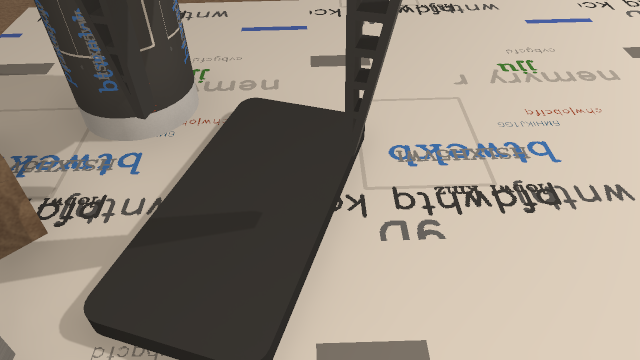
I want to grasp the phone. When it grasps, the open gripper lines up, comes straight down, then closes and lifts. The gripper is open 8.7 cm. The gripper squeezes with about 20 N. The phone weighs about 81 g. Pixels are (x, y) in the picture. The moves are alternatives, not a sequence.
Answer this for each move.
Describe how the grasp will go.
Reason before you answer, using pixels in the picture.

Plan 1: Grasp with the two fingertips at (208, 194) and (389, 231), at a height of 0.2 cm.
Way in: a finger hits the phone at (202, 176).
Answer: A finger hits the phone on the way in.

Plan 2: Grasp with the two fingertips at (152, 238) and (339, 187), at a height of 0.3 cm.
Way in: a finger hits the phone at (343, 171).
Answer: A finger hits the phone on the way in.
